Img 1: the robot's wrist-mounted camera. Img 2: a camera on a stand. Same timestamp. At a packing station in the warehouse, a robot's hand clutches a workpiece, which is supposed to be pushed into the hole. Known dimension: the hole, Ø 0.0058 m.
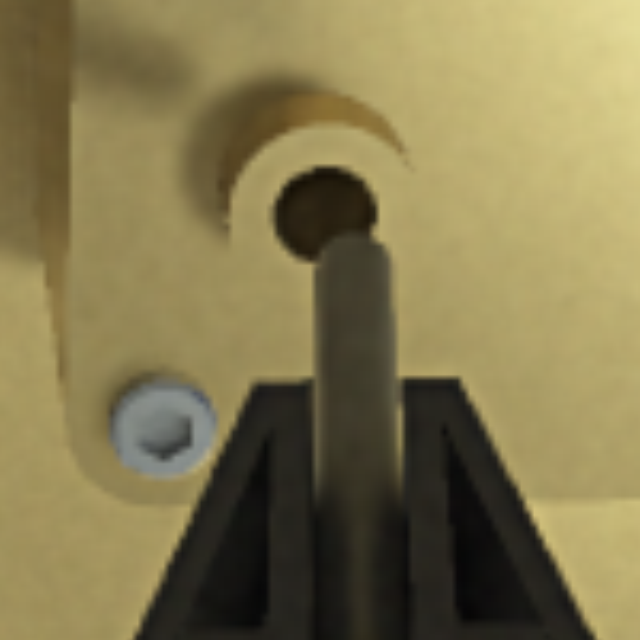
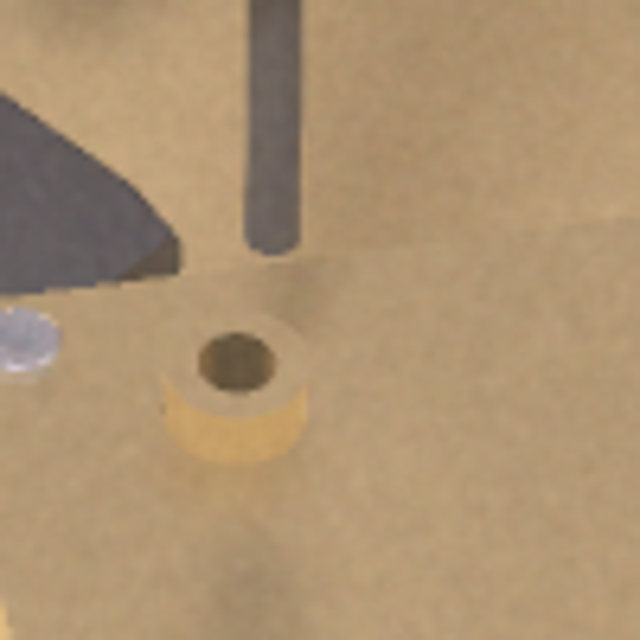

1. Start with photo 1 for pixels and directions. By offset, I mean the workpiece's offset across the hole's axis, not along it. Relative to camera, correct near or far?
Far

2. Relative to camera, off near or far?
Near

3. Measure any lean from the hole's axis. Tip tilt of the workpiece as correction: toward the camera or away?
As correction, the tip should be tilted 2.1° toward the camera.

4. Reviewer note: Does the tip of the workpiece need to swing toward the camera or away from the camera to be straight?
The tip needs to swing 2.1° toward the camera.

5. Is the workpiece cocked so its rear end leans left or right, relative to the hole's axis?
Left

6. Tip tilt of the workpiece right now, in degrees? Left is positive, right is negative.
-6.6°
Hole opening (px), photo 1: (324, 215)
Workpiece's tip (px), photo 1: (354, 269)
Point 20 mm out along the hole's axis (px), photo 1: (373, 366)
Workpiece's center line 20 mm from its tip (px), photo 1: (357, 437)
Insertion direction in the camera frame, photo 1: [-0.10, -0.31, 0.95]
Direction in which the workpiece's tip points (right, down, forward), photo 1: [0.02, -0.31, 0.95]
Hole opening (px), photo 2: (237, 363)
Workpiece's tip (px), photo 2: (272, 237)
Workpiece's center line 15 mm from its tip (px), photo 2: (274, 72)
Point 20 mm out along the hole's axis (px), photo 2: (246, 171)
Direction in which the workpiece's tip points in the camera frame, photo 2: [0.00, 0.71, 0.71]
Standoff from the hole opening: 12.7 mm
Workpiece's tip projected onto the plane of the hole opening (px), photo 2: (266, 358)
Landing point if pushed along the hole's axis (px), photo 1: (324, 178)
